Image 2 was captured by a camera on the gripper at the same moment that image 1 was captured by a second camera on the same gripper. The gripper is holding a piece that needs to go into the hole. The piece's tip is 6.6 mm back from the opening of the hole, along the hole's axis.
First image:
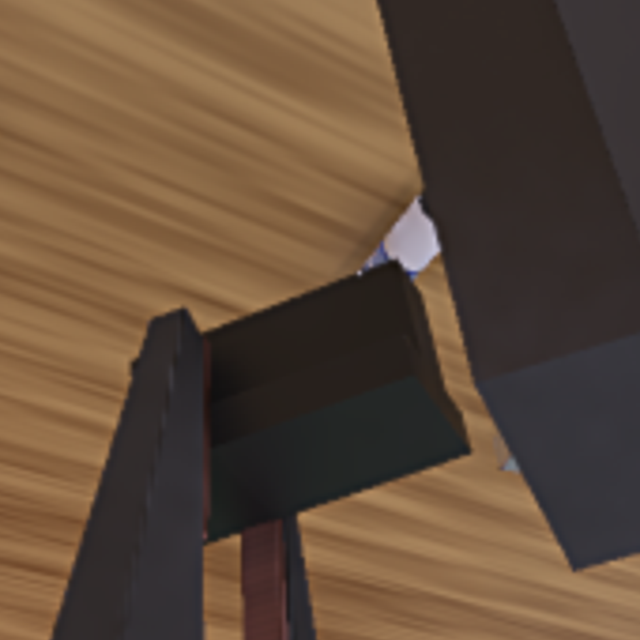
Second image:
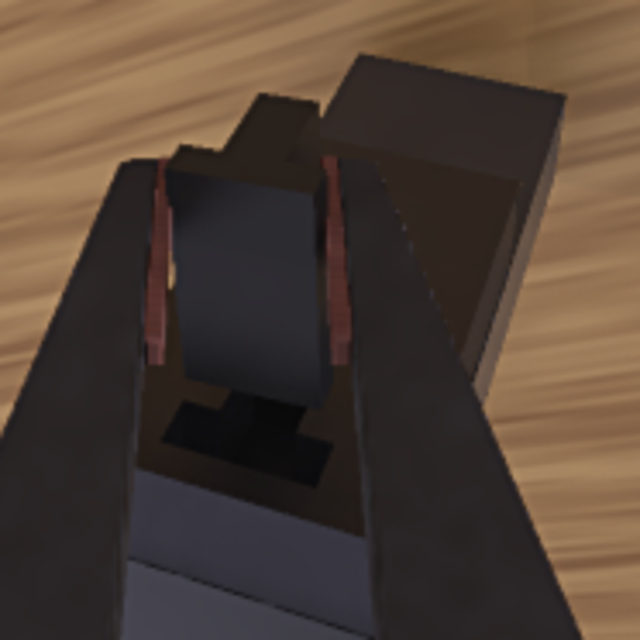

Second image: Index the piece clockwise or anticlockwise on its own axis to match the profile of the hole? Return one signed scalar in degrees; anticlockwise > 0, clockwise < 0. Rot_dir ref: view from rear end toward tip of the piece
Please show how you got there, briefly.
Across its tip, its midline runs from [211, 331] to [342, 360]
Matched to the hole, that would run from [211, 331] to [342, 360]
So it's rolled about 0°
Answer: 0
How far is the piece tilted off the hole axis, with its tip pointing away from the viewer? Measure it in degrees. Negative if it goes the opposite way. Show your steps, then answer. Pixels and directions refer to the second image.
If it were straight, the piece would be seen about 47° from end-on
It's seen about 47° from end-on
Its rear end leans 47 - 47 = 0°
Answer: 0
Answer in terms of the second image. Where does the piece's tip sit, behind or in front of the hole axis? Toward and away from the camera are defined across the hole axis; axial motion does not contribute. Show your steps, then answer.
The second image: tip at [275, 345], hole at [264, 406]
The first image: tip at [426, 343], hole at [495, 359]
Let g be the gap along the axis, d the offset away from the second image's camera, and s the offset to the right in the second image
s ≈ 1.2 mm
In the second image it looks 7.8 mm out along the axis: 0.7 g + 0.72 d = 7.8
In the first image it looks 6.4 mm out along the axis: 1.0 g - 0.07 d + 0.06 s = 6.4
Solving: g = 6.6 mm, d = 4.4 mm
Answer: behind
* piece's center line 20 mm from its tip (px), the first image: [258, 405]
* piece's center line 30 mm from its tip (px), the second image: [265, 159]
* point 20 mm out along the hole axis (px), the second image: [267, 290]
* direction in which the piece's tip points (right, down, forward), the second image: [0.05, 0.86, 0.50]
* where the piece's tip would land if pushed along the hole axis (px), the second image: [274, 382]
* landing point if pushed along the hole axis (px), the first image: [486, 324]
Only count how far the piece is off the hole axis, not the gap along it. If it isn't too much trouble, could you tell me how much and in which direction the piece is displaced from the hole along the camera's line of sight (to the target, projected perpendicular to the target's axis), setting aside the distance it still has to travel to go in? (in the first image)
2.7 mm away from the camera
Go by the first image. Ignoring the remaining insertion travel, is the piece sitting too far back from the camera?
Yes.
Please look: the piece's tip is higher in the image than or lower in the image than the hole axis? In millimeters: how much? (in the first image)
higher, 3.7 mm
